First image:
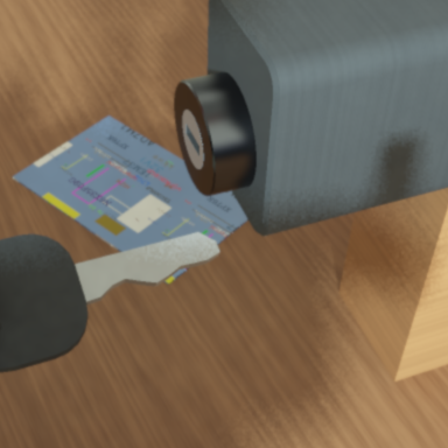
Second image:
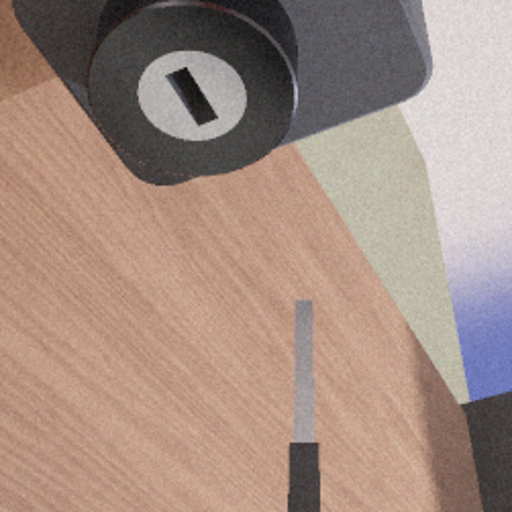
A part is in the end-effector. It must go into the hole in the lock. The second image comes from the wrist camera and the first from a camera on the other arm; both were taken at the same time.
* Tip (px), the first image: (216, 248)
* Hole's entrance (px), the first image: (192, 139)
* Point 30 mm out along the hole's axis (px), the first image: (70, 167)
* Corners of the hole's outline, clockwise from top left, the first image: (186, 123), (199, 145), (199, 156), (186, 133)
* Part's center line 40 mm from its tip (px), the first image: (30, 298)
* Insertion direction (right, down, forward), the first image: [0.93, -0.26, 0.27]
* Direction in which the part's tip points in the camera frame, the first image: [0.93, -0.26, 0.26]
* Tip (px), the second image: (304, 305)
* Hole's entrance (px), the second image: (192, 97)
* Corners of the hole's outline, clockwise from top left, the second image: (164, 75), (186, 66), (219, 118), (198, 126)
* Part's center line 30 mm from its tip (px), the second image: (304, 474)
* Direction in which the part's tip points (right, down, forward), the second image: [0.00, -0.72, 0.70]
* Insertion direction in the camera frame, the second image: [-0.01, -0.72, 0.70]
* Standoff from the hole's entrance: 0.77 cm
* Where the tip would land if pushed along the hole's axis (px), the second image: (303, 268)
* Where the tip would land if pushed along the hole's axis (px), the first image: (250, 239)
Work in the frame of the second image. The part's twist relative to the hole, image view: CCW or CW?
CW
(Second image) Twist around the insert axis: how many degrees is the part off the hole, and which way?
24°, clockwise
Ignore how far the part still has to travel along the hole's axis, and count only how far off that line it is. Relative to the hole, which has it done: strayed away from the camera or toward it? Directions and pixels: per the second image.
away
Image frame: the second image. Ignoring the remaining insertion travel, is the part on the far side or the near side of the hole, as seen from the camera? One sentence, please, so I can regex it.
It is on the far side.
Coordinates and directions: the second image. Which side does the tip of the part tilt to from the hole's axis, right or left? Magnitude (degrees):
Right, 1°
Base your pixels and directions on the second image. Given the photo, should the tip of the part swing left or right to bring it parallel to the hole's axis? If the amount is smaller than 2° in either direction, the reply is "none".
none
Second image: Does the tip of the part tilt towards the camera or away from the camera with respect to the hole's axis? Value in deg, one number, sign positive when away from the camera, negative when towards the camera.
0
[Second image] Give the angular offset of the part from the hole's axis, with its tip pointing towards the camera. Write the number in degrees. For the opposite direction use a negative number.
0
